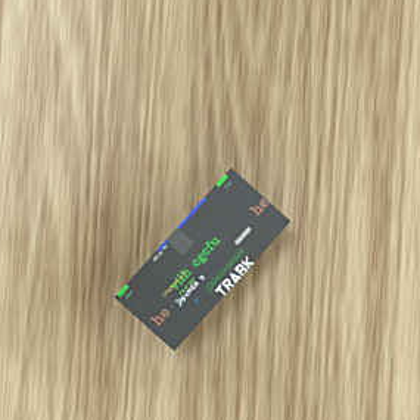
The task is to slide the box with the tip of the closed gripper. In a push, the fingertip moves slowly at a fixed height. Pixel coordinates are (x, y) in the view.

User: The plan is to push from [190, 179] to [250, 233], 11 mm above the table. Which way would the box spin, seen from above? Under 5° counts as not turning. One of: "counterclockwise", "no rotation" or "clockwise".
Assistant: clockwise
